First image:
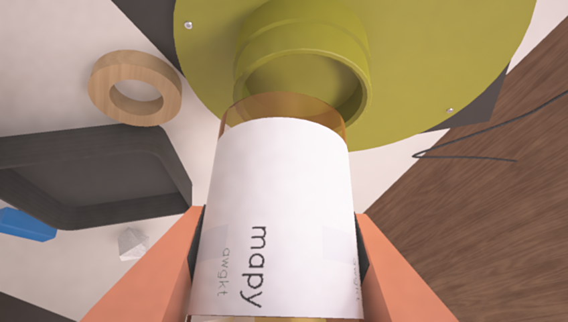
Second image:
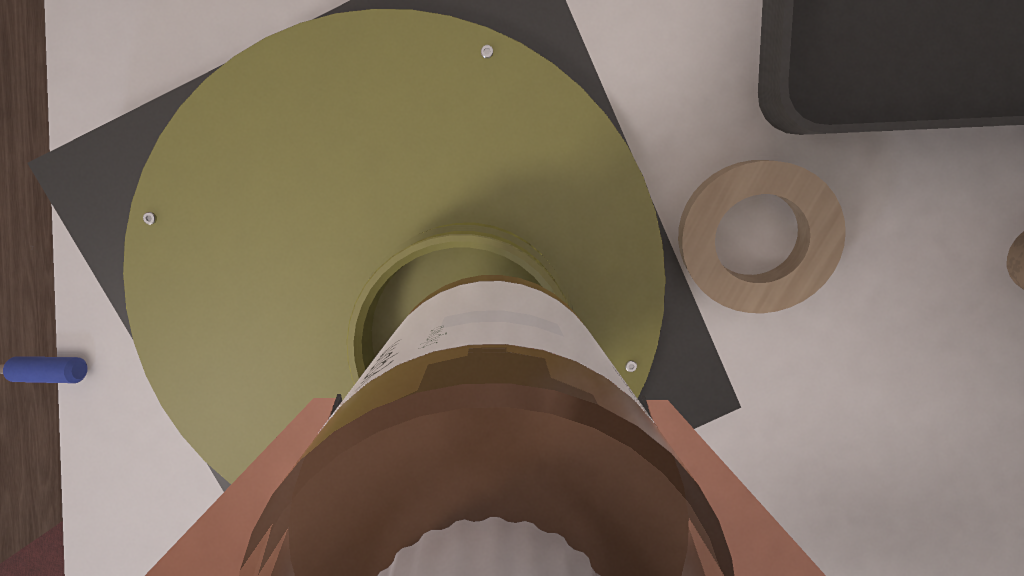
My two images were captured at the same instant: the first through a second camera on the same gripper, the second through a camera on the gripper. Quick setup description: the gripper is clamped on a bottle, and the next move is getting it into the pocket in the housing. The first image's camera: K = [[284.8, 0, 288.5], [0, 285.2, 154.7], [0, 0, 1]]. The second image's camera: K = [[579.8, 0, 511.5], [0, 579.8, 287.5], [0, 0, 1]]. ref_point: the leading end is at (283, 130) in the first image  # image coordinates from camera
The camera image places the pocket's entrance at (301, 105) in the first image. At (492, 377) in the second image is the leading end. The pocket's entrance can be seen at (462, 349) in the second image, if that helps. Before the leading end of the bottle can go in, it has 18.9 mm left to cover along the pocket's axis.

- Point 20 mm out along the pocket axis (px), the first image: (301, 137)
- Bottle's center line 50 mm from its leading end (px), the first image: (279, 236)
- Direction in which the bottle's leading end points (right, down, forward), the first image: [0.02, -0.87, 0.50]
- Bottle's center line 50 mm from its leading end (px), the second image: (491, 456)
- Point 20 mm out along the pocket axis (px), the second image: (458, 367)
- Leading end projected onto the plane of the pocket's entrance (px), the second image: (493, 359)
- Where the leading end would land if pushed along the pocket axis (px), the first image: (283, 100)
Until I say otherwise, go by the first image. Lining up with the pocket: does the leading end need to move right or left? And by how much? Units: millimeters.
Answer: Right, 9.2 mm
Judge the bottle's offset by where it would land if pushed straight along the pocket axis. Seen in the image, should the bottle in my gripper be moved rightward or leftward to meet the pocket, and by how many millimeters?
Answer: Rightward, 9.2 mm
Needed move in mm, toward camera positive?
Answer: -3.9 mm
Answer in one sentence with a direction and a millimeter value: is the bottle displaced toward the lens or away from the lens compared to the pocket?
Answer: It is displaced 3.9 mm toward the lens.
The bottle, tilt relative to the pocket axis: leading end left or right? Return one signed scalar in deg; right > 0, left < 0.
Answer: 0
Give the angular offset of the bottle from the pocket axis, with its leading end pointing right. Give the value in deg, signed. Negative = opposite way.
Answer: 0
